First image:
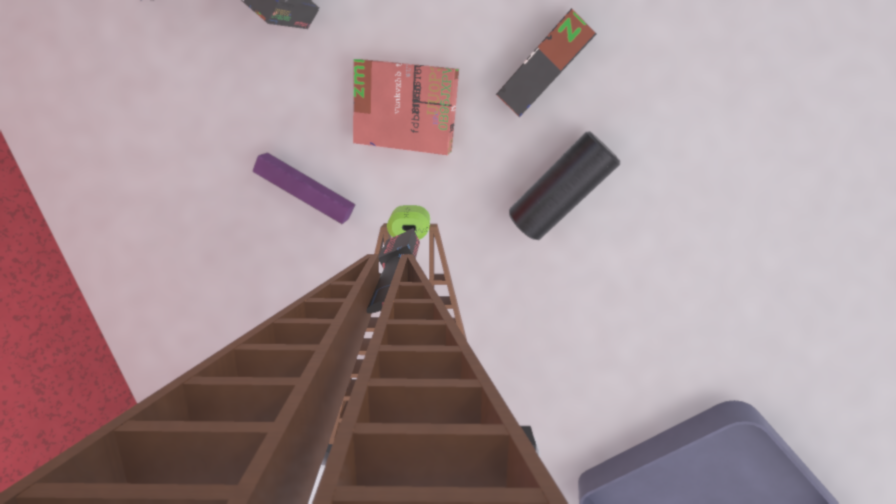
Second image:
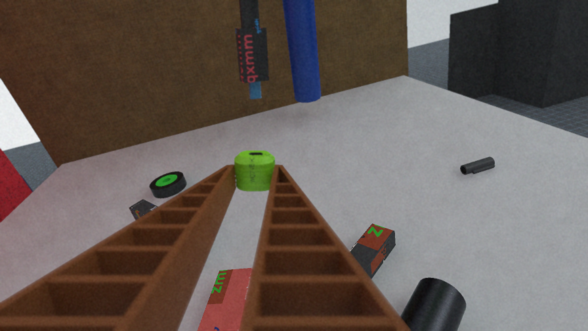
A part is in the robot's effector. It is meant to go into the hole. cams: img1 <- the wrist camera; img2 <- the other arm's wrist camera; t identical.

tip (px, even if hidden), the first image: (405, 235)
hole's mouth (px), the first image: (409, 227)
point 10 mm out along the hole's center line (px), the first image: (407, 233)
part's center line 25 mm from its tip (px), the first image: (397, 256)
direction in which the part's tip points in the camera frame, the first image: [0.02, -0.32, 0.95]
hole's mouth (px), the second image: (255, 153)
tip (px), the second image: (255, 98)
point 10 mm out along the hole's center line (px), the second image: (254, 132)
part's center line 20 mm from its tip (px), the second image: (252, 49)
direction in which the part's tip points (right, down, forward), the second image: [0.02, 0.90, 0.43]
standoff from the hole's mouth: 25 mm
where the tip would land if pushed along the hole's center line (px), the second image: (258, 150)
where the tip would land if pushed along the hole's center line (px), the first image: (410, 219)

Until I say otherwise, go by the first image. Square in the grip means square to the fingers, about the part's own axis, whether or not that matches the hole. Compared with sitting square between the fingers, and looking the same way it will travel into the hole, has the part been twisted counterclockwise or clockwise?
counterclockwise

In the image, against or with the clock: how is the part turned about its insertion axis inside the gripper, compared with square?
against the clock

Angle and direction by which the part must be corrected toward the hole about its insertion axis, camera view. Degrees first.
25° clockwise

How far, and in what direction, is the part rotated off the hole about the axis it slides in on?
25 degrees counterclockwise

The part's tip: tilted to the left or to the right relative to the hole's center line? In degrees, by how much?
1° right

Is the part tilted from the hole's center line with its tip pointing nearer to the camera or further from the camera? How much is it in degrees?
1° nearer

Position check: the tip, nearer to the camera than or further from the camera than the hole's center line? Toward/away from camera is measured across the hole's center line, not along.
nearer

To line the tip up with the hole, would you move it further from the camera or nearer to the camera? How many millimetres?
4 mm further

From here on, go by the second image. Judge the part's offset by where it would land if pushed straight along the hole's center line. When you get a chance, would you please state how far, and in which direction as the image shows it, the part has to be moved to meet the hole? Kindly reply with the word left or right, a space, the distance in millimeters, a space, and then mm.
left 1 mm

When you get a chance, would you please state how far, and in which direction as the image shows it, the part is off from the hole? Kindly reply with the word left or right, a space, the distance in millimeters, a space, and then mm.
right 1 mm
